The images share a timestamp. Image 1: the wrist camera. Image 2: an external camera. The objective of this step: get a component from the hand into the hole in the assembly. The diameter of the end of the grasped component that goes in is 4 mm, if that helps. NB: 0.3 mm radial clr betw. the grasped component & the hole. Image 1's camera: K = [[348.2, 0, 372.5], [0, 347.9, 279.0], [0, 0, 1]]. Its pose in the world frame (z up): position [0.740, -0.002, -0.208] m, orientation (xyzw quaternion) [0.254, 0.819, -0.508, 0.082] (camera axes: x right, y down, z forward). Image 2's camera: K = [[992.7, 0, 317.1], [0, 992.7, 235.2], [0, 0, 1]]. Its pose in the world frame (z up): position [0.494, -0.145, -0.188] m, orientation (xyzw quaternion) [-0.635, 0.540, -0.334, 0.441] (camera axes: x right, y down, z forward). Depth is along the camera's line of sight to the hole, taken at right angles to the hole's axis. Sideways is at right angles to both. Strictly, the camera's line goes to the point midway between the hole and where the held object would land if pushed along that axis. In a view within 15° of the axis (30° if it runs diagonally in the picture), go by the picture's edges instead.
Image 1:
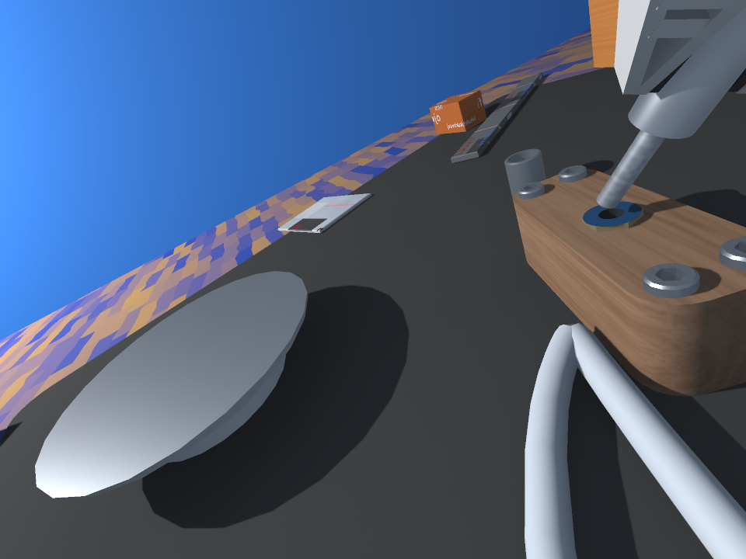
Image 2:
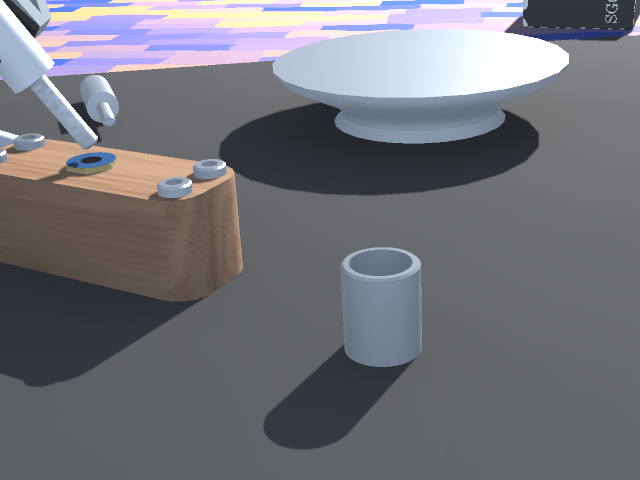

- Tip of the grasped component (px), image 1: (605, 203)
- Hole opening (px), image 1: (611, 213)
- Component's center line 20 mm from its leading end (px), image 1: (669, 110)
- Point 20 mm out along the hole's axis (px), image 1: (603, 119)
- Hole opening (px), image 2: (91, 160)
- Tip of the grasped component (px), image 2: (91, 145)
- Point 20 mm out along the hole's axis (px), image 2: (77, 67)
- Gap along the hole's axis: 3 mm
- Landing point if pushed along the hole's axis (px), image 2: (93, 158)
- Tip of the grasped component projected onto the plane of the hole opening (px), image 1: (606, 216)
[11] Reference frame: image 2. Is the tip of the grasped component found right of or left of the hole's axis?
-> Right
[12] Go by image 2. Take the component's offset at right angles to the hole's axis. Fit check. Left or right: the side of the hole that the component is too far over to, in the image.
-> Right
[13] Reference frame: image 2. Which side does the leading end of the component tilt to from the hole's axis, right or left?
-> Right
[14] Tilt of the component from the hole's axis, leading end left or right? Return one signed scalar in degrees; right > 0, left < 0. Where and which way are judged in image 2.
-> 31
